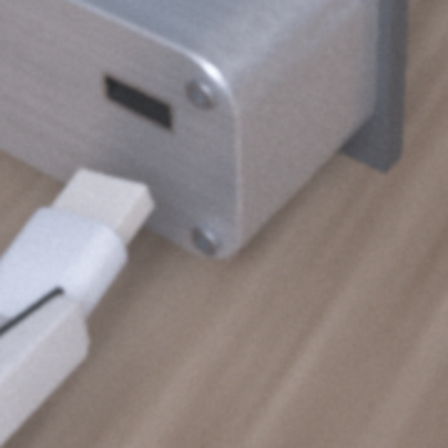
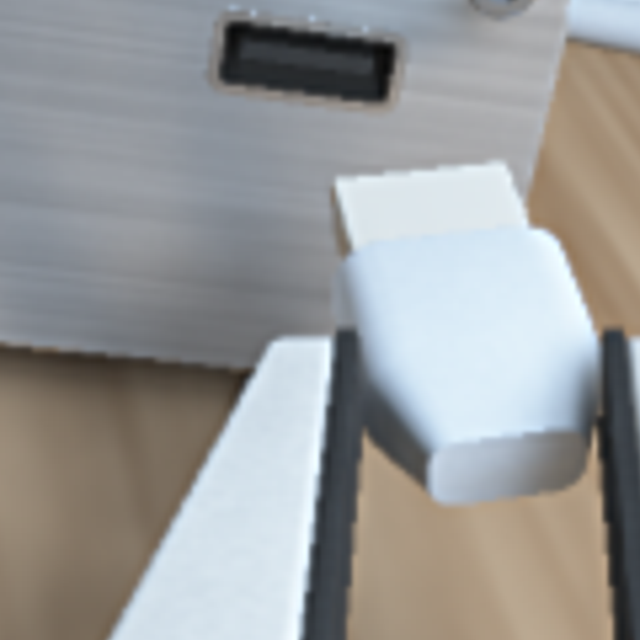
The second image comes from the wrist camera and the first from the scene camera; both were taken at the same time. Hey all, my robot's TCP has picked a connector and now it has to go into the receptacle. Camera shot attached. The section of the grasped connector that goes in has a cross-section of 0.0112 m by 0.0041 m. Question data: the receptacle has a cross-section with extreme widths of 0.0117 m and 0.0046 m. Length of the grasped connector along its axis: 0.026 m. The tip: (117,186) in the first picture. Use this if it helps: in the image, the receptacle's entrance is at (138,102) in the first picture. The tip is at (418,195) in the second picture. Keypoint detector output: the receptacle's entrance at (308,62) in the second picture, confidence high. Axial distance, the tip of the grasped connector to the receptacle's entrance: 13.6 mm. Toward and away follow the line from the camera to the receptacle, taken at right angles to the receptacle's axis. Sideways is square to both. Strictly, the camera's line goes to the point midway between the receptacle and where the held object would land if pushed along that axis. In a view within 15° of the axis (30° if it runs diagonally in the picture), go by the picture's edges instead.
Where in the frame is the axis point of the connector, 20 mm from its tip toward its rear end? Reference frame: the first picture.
(38,294)

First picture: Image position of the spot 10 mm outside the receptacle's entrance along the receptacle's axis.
(94,140)

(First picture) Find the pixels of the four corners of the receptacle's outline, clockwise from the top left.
(104,73), (170,105), (172,130), (106,98)

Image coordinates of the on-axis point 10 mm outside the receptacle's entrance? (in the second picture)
(318,126)

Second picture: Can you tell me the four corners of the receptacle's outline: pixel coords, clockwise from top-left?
(226,18), (399,43), (386,105), (216,82)

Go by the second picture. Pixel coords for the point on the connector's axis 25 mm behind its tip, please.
(504,455)

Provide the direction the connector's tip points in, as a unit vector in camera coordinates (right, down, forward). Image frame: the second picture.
[-0.21, -0.65, 0.73]

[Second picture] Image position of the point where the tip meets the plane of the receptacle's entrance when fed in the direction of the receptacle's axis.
(397,105)

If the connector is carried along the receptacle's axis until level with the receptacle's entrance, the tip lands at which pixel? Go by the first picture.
(176,132)

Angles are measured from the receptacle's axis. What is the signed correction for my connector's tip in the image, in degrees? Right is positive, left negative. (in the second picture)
3.5°

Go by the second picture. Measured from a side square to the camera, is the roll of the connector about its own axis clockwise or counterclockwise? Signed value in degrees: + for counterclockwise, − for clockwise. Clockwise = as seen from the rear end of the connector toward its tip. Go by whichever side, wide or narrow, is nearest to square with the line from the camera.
-15.4

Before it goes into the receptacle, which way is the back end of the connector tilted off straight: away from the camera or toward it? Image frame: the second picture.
The back end is tilted 9.2° away from the camera.

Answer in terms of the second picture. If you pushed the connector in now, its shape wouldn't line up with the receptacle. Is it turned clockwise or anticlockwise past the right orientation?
It's turned anticlockwise past it.

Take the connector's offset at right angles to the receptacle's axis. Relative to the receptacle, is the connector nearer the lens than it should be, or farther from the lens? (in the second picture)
Farther

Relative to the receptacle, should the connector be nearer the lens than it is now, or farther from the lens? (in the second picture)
Nearer
